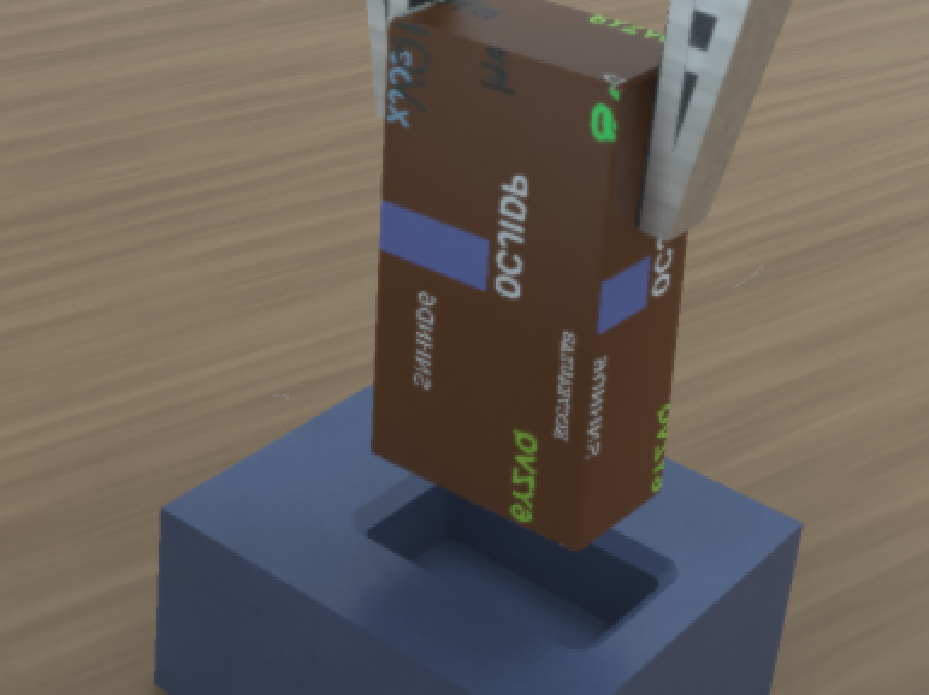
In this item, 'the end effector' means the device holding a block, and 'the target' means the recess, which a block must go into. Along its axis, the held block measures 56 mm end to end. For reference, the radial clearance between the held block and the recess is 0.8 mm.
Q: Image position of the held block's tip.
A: (513, 473)
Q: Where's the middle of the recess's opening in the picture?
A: (513, 544)
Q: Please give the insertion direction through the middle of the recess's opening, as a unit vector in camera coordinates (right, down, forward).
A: [-0.07, 0.91, 0.41]
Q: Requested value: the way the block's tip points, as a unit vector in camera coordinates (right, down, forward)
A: [-0.03, 0.93, 0.37]
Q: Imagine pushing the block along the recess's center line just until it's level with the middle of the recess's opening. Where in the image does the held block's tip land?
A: (503, 554)
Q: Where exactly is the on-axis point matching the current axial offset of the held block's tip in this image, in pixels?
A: (523, 463)
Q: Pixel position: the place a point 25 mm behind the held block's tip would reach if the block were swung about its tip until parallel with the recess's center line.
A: (536, 288)
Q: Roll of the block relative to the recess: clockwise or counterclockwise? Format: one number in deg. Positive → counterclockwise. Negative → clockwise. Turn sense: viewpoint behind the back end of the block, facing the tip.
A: -1.2
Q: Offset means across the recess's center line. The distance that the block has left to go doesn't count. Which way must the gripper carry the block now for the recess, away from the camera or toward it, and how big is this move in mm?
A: Away from the camera, 2.3 mm.
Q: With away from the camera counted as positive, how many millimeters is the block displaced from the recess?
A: -2.3 mm
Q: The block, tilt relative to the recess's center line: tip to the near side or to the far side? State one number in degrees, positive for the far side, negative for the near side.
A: -1.9
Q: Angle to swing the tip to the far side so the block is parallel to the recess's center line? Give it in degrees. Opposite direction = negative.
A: 1.9
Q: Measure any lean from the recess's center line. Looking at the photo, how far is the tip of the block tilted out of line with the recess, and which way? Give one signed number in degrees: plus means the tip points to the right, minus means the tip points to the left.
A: 2.5°
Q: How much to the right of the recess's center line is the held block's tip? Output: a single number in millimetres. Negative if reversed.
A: -1.0
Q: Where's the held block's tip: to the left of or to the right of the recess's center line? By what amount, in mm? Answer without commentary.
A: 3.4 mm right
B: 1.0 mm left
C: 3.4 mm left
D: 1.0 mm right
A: B
